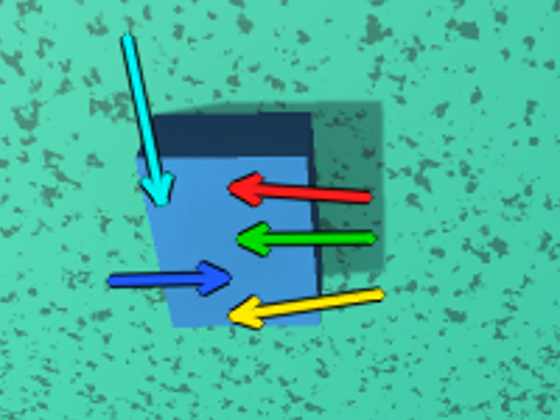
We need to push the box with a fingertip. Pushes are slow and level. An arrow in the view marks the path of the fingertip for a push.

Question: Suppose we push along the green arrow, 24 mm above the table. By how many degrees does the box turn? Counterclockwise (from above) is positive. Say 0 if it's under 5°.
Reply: 0
